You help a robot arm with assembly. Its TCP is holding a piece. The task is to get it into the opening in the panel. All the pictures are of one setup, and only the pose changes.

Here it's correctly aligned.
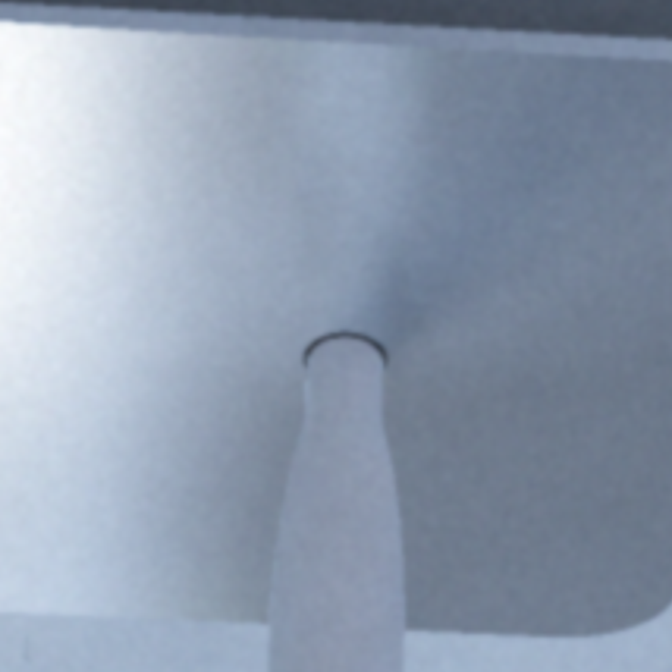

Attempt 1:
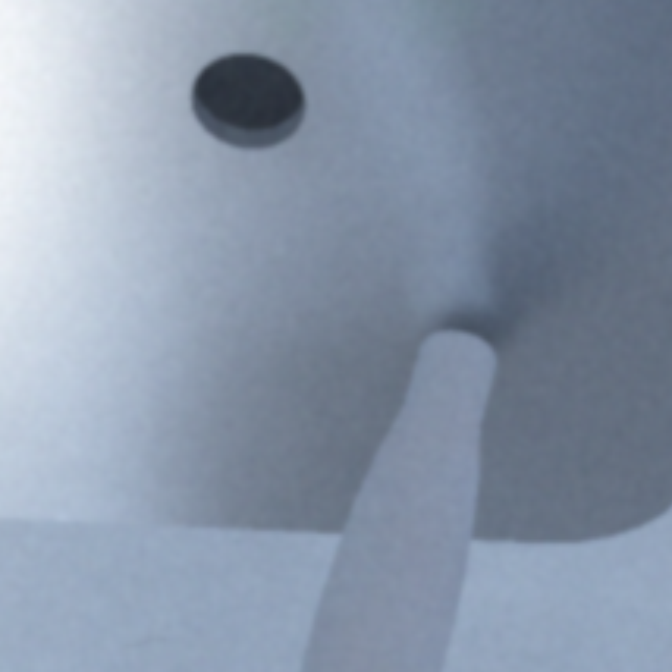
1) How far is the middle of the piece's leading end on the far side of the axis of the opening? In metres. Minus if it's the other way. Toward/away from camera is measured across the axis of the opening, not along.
+0.0269
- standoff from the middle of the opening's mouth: 0.0010 m

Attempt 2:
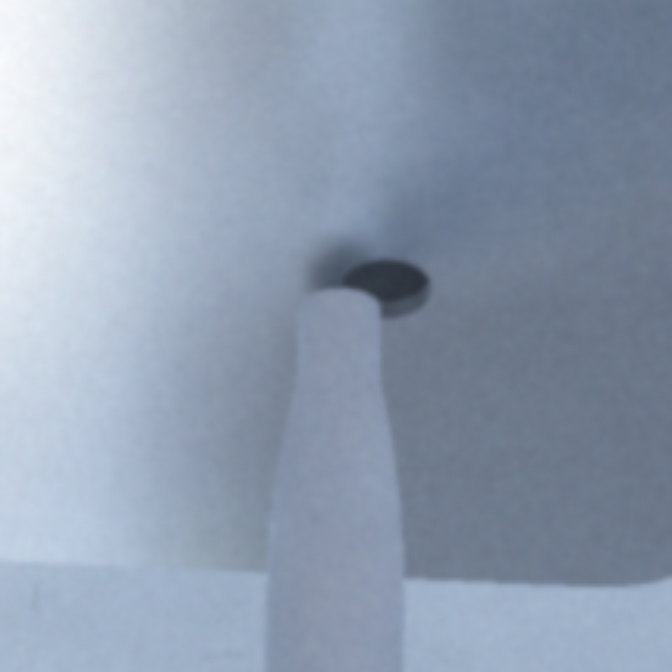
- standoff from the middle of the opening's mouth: 0.0017 m

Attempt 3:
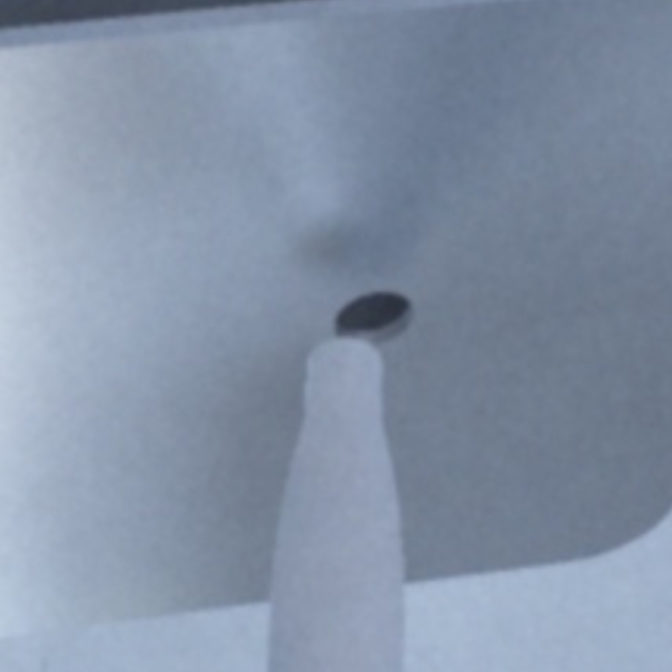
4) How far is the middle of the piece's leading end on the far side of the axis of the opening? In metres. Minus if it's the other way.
-0.0041
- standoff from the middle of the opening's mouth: 0.0067 m

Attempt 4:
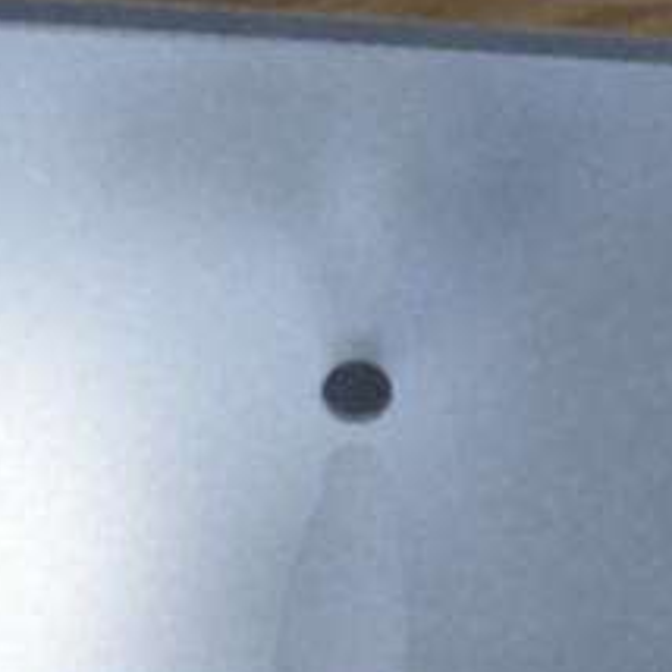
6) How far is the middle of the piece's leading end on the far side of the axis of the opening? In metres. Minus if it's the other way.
+0.0025
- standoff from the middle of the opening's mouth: 0.0107 m

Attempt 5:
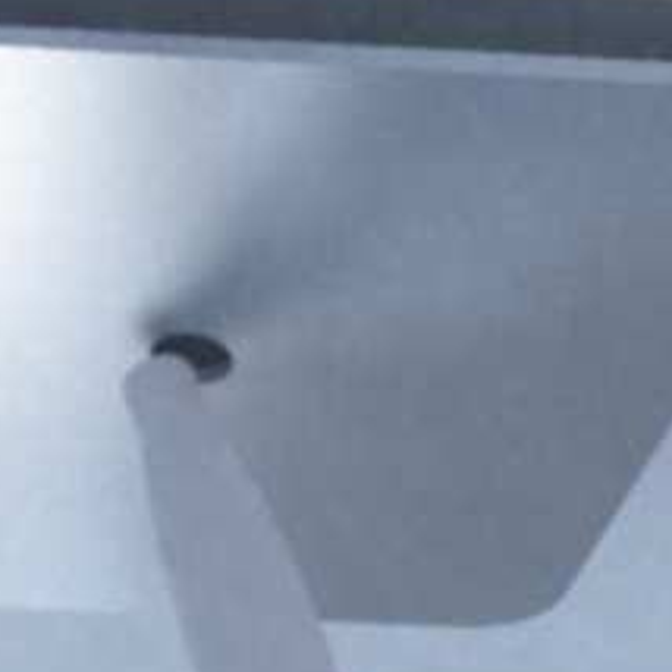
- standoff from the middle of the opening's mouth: 0.0025 m

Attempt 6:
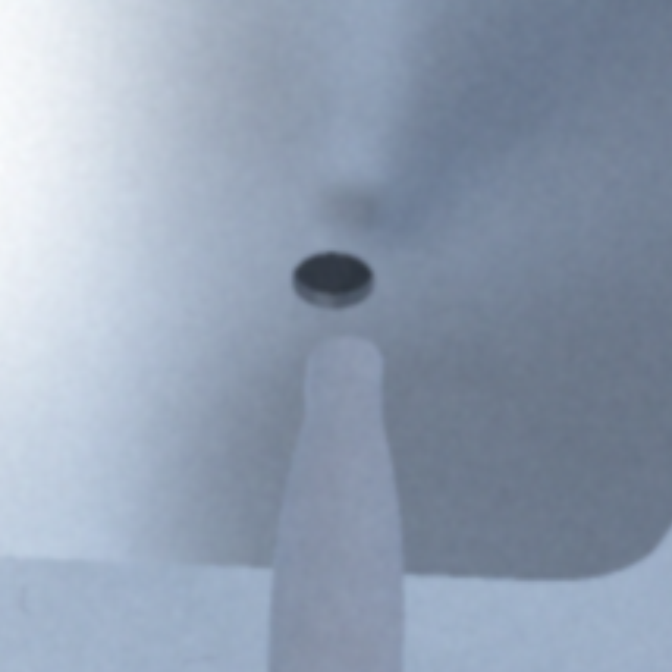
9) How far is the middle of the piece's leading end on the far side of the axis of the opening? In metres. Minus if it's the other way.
+0.0001
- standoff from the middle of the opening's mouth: 0.0086 m

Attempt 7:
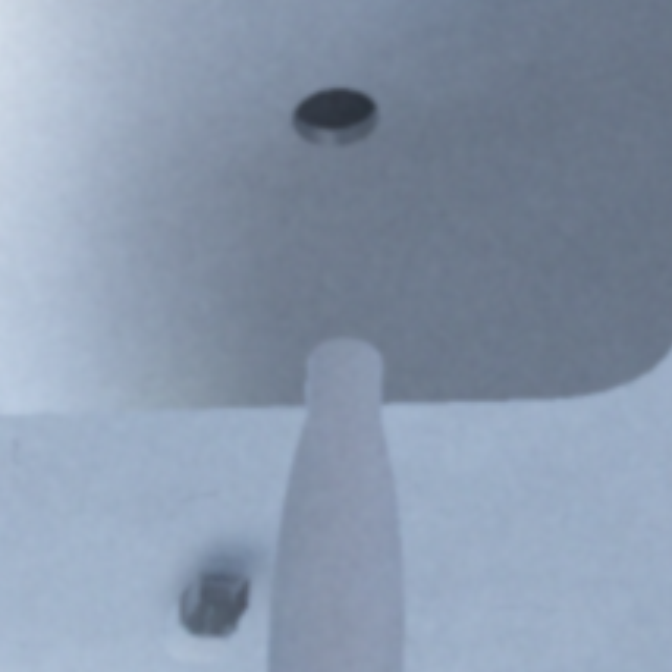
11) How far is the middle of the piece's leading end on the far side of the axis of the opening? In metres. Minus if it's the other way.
+0.0049
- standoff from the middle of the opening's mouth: 0.0212 m
